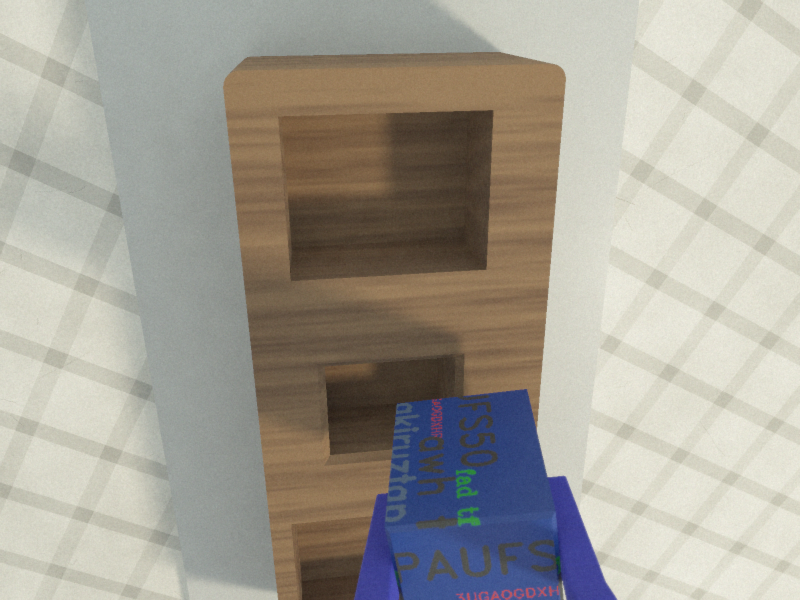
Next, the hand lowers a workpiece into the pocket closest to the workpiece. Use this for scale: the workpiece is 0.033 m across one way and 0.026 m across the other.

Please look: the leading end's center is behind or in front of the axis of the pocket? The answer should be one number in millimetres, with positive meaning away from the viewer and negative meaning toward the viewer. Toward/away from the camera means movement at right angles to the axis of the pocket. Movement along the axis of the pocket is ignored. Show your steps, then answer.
Leading end at x=467, y=437, pocket at x=392, y=410
Gap along the axis ≈ 12.4 mm
Pushed straight in, it lands at x=457, y=411
Its miss has a component of 20.3 px away from the viewer
Scale that way ≈ 3.06 px/mm
Offset = 20.3 / 3.06 = 6.6 mm
So: 6.6

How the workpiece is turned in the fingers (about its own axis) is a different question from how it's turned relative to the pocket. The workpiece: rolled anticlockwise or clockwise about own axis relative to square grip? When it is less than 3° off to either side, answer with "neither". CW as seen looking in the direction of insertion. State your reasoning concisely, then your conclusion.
Across its leading end, its midline runs from x=408, y=443 to x=527, y=430
Square in the fingers, that would run from x=408, y=443 to x=527, y=430
So it's rolled about 0°
So: neither

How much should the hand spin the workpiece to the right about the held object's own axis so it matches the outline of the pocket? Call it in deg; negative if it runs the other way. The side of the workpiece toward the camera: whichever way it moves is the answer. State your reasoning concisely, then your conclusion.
Across its leading end, its midline runs from x=408, y=443 to x=527, y=430
Matched to the pocket, that would run from x=407, y=435 to x=527, y=438
So it's rolled about 9° to the left
So: 9

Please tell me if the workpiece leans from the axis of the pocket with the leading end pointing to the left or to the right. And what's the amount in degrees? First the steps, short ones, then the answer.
Leading end at x=467, y=437
30 mm back along its center line: x=473, y=515
If it were straight, that would be at x=498, y=514
The difference has a component of 24.4 px to the left
At about 4.52 px/mm, that's 24.4 / 4.52 = 5.4 mm
Its rear end leans asin(5.4 / 30) = 10° that way, so its leading end points to the right
So: 10° right

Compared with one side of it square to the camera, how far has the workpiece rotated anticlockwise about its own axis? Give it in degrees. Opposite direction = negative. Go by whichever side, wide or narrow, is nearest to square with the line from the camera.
4
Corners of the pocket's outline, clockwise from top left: x=325, y=370, x=457, y=360, x=454, y=448, x=330, y=459
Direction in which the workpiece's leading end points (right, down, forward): [0.05, -0.40, 0.92]
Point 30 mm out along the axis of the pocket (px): x=409, y=479
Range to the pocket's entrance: 18.9 cm
